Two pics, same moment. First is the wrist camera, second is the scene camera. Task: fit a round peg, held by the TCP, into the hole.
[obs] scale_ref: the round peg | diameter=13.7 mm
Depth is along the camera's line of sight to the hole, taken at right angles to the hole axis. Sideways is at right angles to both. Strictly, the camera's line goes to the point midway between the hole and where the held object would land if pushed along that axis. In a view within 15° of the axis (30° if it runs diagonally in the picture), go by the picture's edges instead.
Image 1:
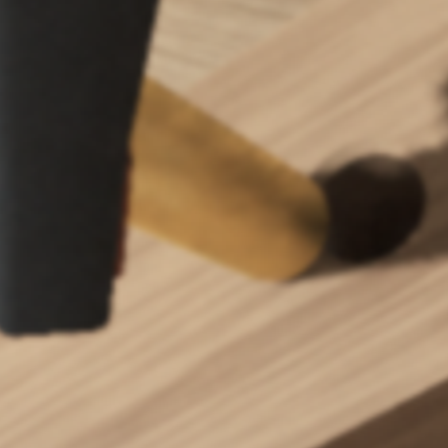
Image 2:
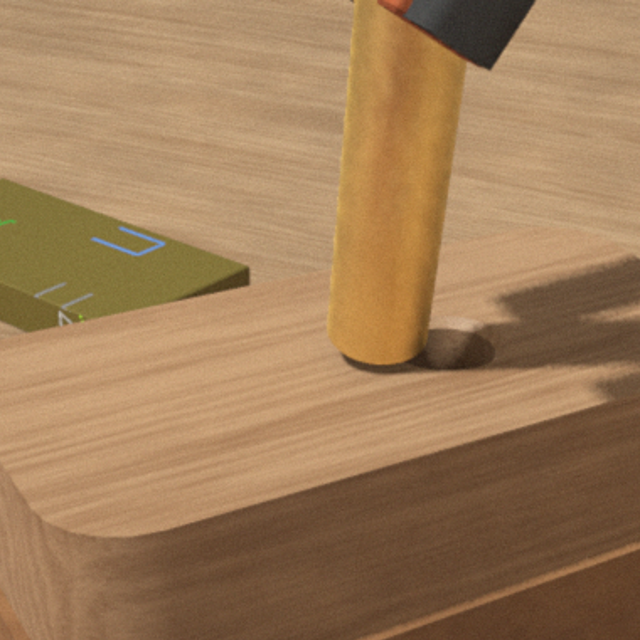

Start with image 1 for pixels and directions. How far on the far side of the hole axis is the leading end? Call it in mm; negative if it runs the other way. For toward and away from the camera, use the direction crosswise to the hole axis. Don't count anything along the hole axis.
4

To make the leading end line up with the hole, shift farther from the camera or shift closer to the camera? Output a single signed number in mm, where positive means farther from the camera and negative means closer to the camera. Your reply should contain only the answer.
-4

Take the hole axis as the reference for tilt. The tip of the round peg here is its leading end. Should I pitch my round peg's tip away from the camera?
No.

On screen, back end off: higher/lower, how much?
Lower, 6°
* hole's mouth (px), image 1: (363, 202)
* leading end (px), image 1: (272, 224)
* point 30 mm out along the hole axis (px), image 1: (245, 77)
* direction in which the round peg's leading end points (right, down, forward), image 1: [0.51, 0.17, 0.84]
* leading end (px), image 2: (377, 331)
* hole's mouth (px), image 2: (445, 342)
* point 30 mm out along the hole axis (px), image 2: (452, 136)
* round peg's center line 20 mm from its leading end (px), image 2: (391, 210)
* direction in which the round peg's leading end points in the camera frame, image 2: [-0.13, 0.74, 0.66]
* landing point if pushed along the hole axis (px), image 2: (377, 353)
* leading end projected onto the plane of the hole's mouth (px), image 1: (284, 235)

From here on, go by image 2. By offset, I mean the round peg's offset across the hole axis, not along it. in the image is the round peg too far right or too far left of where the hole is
too far left

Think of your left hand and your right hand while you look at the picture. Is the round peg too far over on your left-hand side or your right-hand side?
It's too far over on the left-hand side.
